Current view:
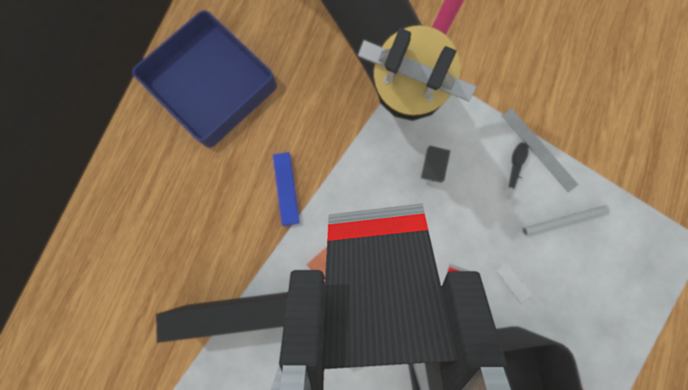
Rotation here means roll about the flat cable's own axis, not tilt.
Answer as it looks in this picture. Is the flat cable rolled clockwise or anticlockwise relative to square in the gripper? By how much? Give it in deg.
10° anticlockwise
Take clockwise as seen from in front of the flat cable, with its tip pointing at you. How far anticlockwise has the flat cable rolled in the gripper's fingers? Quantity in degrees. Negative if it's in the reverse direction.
-10
